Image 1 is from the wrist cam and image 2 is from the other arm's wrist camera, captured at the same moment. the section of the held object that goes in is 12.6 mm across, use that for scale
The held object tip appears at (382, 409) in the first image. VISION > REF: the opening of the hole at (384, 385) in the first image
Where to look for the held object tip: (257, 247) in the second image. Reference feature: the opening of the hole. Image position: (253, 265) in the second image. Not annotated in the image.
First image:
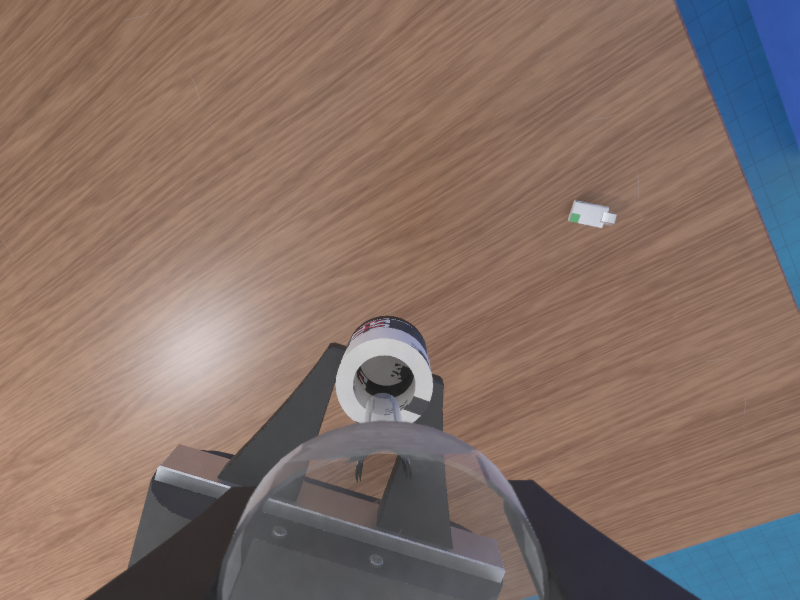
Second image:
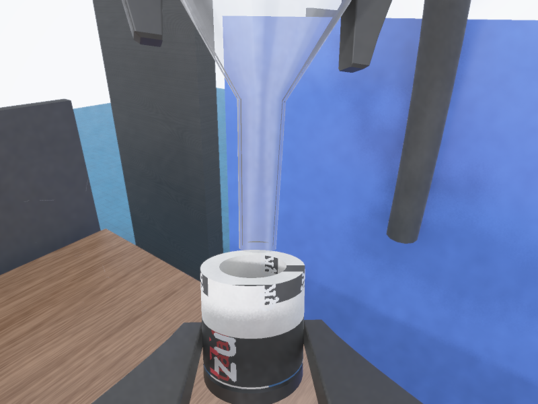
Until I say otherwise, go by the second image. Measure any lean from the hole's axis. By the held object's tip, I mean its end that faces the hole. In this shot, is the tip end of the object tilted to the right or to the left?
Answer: It's tilted to the left.
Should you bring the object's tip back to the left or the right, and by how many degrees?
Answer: The right, 2°
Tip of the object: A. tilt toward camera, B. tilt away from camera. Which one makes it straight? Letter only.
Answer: B
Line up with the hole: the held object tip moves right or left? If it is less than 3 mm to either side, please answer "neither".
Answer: neither
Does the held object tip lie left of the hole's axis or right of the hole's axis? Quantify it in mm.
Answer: 1 mm right
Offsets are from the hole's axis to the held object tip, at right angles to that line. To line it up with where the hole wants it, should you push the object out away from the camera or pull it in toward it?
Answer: Push out
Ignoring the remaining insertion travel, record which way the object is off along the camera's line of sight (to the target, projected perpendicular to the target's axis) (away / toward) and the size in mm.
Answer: Toward, 5 mm
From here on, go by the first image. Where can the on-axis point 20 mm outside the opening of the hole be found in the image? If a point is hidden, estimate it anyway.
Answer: (382, 410)
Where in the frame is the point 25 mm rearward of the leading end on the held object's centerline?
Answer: (383, 446)
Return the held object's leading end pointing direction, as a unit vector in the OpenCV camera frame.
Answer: [-0.04, -0.16, 0.99]
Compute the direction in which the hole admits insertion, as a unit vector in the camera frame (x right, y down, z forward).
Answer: [0.00, -0.18, 0.98]
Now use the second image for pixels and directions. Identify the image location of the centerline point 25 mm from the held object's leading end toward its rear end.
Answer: (260, 155)
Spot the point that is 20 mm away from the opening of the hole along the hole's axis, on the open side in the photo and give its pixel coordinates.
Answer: (252, 196)
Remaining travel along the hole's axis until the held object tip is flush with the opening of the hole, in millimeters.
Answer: 7 mm
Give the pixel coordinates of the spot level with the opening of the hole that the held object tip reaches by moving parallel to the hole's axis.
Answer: (257, 271)
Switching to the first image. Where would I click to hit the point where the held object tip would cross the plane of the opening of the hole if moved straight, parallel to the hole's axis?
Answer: (383, 400)
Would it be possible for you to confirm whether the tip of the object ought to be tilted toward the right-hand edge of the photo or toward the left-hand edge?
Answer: It ought to be tilted toward the right-hand edge.
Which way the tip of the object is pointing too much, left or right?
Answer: It points too much to the left.
